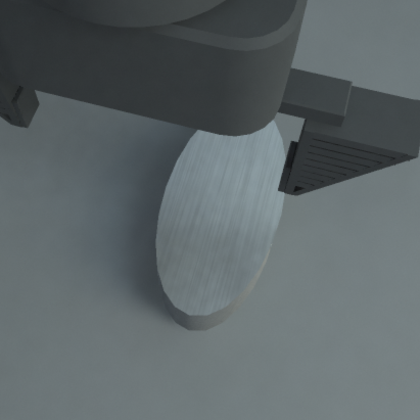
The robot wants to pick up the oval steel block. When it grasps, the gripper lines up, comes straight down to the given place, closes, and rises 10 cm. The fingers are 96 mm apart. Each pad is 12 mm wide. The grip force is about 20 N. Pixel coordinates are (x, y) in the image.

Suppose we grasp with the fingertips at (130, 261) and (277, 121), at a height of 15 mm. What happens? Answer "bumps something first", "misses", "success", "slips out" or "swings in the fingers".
slips out
